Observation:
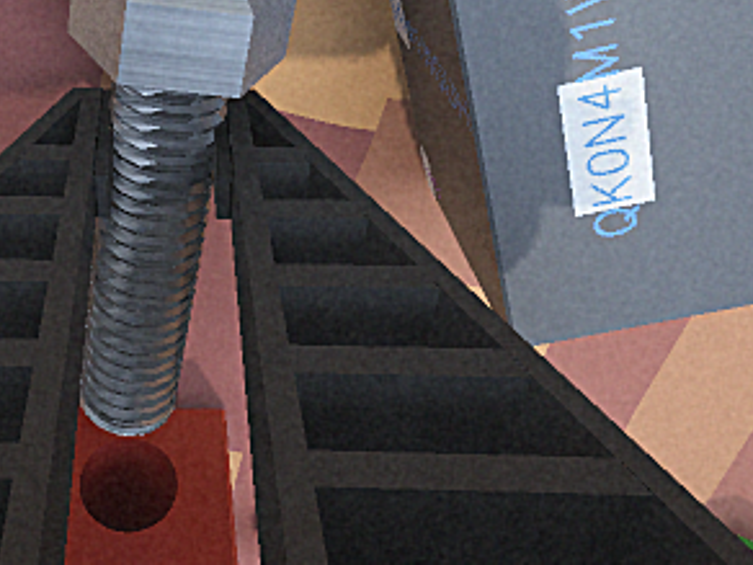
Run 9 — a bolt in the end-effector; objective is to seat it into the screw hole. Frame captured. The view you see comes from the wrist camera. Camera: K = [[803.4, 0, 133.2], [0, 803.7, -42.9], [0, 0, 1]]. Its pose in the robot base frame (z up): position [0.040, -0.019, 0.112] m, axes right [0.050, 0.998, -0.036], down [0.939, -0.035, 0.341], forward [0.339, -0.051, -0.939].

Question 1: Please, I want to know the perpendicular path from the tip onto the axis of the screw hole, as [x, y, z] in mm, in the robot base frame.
[0.0, 0.0, -1.2]
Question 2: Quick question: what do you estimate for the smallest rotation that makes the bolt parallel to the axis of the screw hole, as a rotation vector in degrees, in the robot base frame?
[0, 0, 7]
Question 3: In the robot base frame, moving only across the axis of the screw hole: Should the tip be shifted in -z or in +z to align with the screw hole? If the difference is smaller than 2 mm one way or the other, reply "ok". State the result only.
ok
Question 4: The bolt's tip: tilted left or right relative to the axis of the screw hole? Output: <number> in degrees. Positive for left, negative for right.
7
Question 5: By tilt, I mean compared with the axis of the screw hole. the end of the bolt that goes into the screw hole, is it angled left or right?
left
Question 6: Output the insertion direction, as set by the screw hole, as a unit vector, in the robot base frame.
[1.00, -0.04, 0.00]
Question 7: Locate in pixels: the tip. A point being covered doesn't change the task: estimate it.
x=126, y=393
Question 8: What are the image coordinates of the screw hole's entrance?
x=128, y=482
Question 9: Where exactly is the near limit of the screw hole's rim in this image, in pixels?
x=129, y=532
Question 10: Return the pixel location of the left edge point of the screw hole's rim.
x=79, y=484
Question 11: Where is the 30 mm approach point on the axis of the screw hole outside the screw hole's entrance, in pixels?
x=125, y=343
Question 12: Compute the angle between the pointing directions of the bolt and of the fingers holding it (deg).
97
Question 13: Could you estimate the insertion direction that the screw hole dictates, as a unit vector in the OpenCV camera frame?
[0.01, 0.94, 0.34]
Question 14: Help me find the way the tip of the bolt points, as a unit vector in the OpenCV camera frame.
[-0.11, 0.94, 0.34]
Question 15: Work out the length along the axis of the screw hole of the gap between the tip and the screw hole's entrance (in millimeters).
21
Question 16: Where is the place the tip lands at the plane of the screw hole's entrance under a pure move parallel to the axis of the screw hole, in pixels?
x=128, y=489
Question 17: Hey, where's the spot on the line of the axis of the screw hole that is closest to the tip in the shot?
x=126, y=387
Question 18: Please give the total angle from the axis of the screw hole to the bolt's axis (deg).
7
